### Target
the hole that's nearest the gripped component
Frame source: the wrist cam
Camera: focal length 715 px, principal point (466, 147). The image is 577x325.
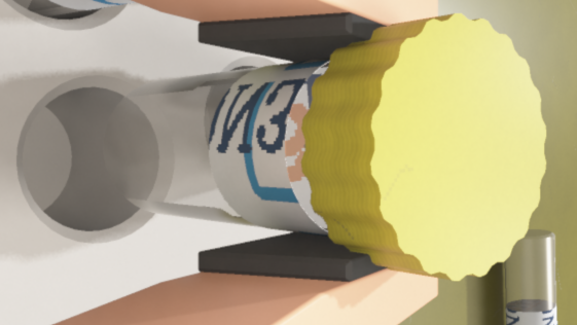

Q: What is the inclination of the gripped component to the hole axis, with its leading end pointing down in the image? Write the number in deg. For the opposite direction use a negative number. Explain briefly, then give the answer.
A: Leading end at (170, 147)
50 mm back along its center line: (369, 147)
If it were straight, that would be at (421, 145)
The difference has a component of 2.2 px down in the image
At about 7.91 px/mm, that's 2.2 / 7.91 = 0.3 mm
Its back end leans asin(0.3 / 50) = 0° that way
=> 0
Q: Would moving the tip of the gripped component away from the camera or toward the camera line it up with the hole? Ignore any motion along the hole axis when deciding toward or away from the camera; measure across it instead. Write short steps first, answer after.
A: Leading end at (170, 147), hole at (103, 159)
Gap along the axis ≈ 12.0 mm
Pushed straight in, it lands at (125, 147)
Its miss has a component of 21.3 px away from the camera
Scale that way ≈ 5.35 px/mm
Offset = 21.3 / 5.35 = 4.0 mm
=> toward
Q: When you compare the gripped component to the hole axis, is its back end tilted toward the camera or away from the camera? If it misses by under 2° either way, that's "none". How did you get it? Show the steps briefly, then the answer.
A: If it were straight, the gripped component would be seen about 38° from end-on
It's seen about 26° from end-on
Its back end leans 38 - 26 = 12° toward the camera, so its leading end points away from the camera
=> toward
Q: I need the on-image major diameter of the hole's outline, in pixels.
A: 145 px
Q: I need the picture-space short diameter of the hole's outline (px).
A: 136 px
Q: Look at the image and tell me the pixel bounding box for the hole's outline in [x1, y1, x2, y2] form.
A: [29, 86, 165, 231]
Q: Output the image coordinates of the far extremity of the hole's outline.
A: (165, 158)
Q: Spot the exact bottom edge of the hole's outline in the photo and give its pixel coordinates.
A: (103, 231)
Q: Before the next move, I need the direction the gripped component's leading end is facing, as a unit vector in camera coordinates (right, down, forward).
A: [-0.75, 0.00, 0.66]
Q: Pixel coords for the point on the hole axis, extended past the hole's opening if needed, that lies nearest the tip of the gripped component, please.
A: (149, 159)
